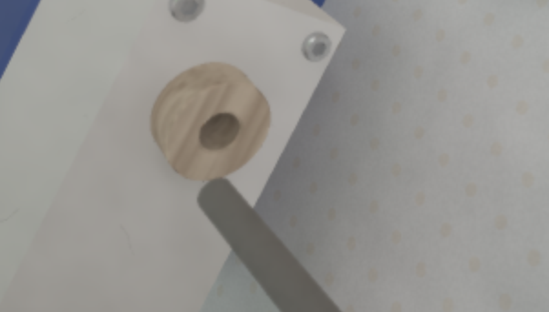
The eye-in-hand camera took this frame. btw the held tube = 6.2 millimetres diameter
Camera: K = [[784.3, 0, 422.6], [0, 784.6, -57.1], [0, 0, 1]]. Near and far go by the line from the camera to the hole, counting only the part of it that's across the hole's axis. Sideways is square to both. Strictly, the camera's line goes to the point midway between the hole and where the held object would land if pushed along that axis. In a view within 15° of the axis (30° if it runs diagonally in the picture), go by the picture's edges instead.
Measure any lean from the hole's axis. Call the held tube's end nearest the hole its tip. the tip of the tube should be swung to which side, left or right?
right
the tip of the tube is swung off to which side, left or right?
left
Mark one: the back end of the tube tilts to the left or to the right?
right
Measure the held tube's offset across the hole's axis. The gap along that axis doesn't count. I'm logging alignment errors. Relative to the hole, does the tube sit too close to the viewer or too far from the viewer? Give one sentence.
It sits too close to the viewer.
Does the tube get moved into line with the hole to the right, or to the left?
right
